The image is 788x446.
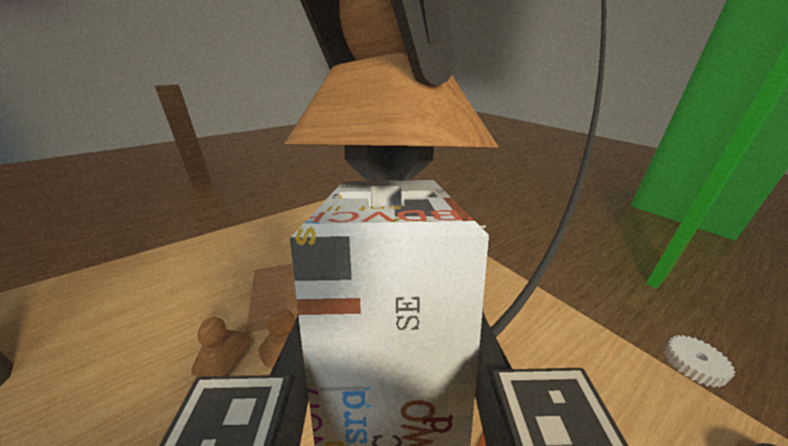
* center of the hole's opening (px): [386, 194]
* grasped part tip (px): [386, 178]
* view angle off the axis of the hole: 79°
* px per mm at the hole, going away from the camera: 0.7
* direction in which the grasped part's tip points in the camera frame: [-0.02, 0.97, 0.25]
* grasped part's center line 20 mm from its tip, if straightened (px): [385, 105]
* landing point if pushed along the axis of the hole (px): [386, 190]
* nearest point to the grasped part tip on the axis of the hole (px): [385, 182]
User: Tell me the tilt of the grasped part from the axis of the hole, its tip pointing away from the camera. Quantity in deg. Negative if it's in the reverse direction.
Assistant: -2
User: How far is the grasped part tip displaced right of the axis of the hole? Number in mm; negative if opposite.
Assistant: 0.2
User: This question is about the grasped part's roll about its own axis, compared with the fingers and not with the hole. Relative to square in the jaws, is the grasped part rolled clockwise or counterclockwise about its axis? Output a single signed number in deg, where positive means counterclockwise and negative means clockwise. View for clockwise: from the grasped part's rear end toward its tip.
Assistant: 23
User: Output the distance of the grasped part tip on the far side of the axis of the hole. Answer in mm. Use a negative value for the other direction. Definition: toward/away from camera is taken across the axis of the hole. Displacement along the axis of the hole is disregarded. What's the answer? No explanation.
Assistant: 6.3
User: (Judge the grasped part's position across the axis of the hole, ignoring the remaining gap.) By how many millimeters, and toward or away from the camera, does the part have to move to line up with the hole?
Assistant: 6.3 mm toward the camera.
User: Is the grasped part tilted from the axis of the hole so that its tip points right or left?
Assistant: left
